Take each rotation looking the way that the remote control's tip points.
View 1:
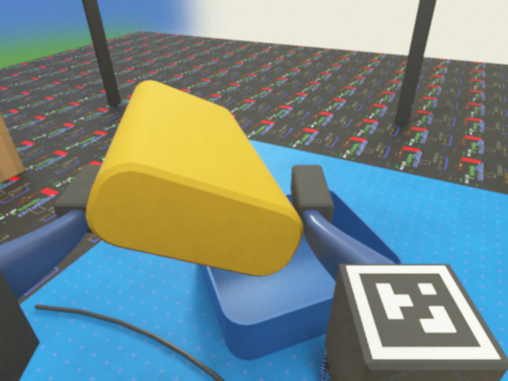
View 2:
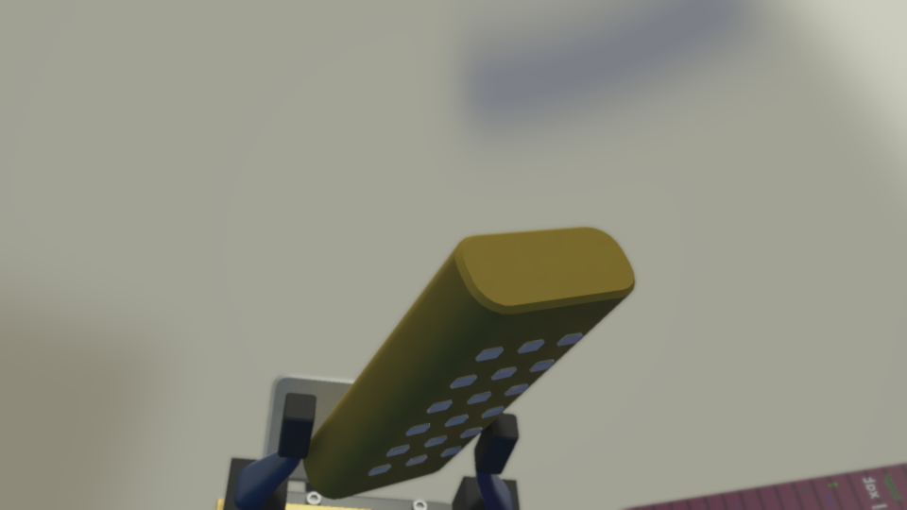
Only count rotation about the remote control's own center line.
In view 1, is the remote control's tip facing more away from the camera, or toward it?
away

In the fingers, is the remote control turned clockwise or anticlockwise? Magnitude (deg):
24° clockwise

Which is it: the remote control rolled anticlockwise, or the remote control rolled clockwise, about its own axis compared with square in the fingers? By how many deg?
24° clockwise
